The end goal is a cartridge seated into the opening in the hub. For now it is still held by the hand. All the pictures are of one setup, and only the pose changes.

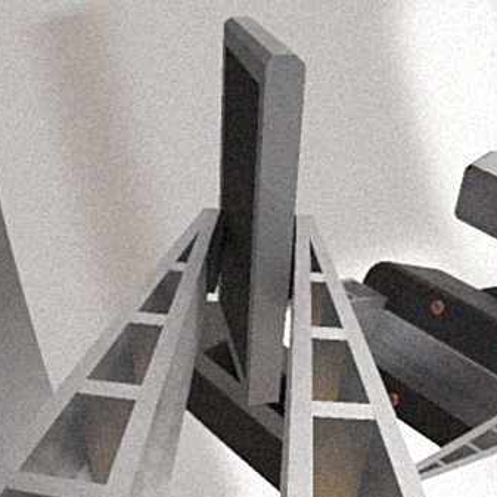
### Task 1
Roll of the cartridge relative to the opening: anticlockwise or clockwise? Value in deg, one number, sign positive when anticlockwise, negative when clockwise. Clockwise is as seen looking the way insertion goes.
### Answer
-28

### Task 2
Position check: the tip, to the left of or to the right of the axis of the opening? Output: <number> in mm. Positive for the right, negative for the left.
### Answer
-4.9

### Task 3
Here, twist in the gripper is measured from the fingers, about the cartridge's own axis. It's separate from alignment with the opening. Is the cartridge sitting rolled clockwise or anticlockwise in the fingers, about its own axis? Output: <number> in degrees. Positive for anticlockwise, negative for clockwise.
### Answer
+18

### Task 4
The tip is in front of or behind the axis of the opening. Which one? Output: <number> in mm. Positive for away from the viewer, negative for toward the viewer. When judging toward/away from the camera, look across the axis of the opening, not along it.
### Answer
-5.0

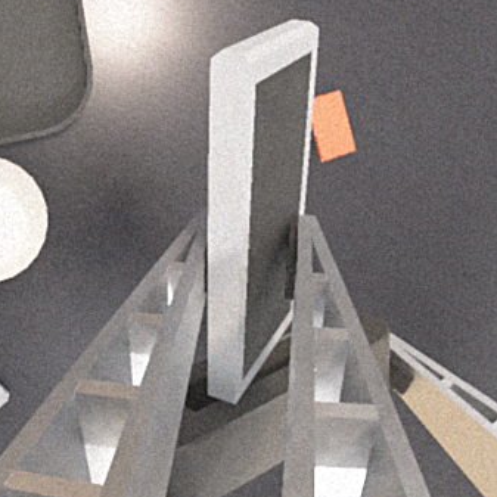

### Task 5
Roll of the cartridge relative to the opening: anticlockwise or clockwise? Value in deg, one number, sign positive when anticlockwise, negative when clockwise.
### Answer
+27

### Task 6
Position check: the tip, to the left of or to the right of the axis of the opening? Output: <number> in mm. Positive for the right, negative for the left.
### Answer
+1.0

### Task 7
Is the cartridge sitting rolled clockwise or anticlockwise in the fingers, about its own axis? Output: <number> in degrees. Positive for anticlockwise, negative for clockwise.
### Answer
-19

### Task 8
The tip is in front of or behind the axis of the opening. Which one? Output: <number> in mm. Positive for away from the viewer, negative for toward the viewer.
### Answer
+0.5

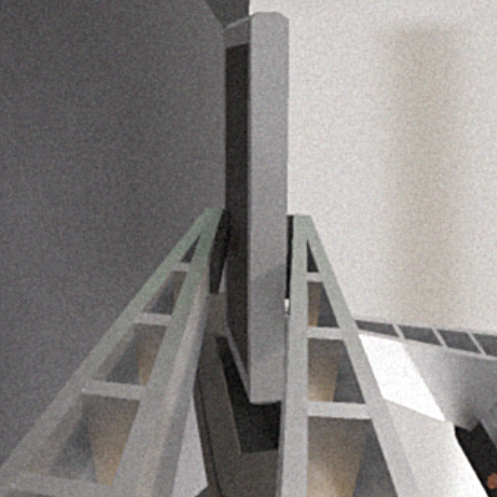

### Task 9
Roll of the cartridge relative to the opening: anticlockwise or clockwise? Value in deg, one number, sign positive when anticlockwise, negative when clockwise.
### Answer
0

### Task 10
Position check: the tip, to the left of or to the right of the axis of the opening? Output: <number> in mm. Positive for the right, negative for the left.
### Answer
0.0

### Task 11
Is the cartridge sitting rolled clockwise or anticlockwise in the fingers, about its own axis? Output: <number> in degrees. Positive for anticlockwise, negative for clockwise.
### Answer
+14

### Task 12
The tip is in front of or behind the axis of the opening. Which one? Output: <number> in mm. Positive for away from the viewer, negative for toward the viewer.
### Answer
0.0

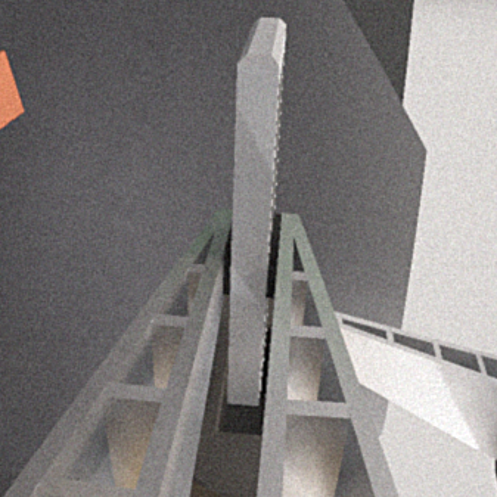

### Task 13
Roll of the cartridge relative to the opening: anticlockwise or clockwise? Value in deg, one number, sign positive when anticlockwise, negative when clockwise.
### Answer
0

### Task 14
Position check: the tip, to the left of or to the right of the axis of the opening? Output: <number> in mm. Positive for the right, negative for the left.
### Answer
0.0

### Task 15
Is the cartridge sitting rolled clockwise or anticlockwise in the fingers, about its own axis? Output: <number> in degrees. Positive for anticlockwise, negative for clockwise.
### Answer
0

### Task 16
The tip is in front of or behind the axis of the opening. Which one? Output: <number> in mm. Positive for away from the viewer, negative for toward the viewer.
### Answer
0.0
